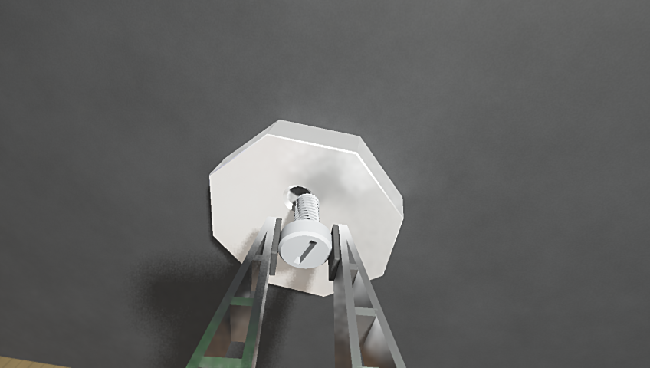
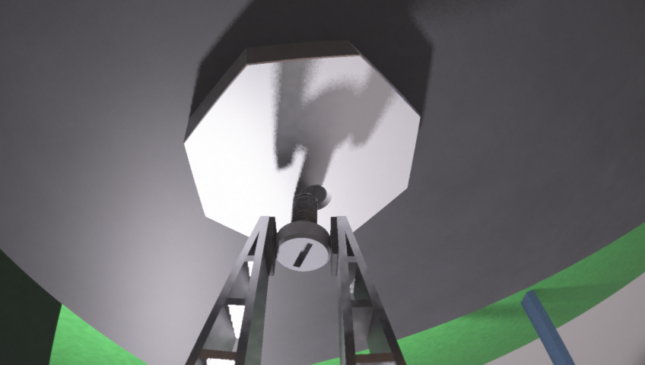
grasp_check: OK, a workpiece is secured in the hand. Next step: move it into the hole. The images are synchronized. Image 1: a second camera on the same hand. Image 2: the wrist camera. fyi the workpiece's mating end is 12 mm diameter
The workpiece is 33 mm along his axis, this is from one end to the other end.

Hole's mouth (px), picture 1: [298, 199]
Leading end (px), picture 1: [307, 202]
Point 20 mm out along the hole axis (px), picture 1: [288, 223]
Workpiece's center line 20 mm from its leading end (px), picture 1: [306, 230]
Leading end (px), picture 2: [305, 201]
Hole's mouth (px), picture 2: [314, 198]
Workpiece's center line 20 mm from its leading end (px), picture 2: [303, 232]
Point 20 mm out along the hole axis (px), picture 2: [323, 229]
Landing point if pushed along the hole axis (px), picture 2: [304, 199]
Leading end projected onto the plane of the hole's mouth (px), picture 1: [308, 201]

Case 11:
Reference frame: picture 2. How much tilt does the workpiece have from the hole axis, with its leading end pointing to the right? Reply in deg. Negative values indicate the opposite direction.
10

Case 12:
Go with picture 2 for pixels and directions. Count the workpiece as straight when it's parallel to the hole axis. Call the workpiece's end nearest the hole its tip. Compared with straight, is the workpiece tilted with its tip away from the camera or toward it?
It's tilted with its tip away from the camera.

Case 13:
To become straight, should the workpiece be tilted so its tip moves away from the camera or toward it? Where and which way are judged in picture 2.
It should be tilted so its tip moves toward the camera.

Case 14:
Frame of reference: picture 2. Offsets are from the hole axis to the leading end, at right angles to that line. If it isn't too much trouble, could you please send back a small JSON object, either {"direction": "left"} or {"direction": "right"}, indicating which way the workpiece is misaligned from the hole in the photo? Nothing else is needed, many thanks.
{"direction": "left"}

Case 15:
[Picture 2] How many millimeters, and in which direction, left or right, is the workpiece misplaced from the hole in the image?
5 mm, left
